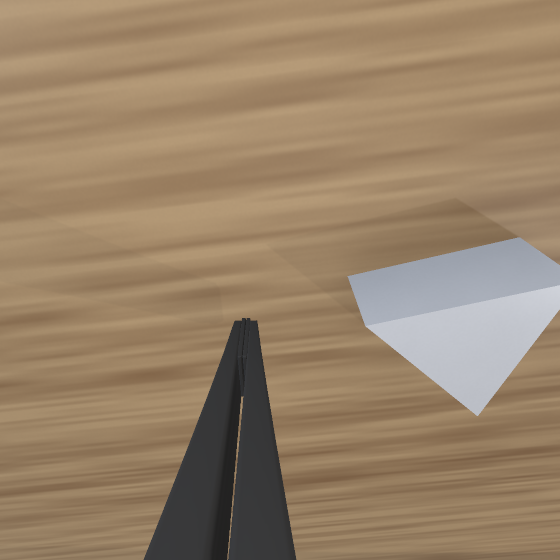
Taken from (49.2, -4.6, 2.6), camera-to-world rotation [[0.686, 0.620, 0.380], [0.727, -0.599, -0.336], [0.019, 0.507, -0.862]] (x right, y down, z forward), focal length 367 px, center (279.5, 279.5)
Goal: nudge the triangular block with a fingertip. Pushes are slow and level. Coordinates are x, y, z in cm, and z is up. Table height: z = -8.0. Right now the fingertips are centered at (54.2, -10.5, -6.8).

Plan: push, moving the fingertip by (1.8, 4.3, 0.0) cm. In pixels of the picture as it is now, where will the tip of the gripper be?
(386, 293)

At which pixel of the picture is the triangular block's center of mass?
(452, 318)

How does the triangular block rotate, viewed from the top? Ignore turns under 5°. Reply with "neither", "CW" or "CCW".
CW

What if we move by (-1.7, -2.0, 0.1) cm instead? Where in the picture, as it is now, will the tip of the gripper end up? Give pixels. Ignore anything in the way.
(166, 341)
